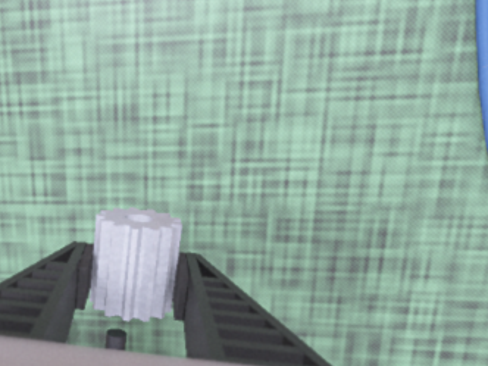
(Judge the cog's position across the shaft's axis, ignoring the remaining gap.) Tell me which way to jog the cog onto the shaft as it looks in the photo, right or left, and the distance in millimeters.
Left, 2.9 millimeters
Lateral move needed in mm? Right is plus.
-2.9 mm
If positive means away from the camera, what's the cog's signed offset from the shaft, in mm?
-2.1 mm
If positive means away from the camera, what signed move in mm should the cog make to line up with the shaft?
+2.1 mm
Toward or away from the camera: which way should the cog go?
Away from the camera
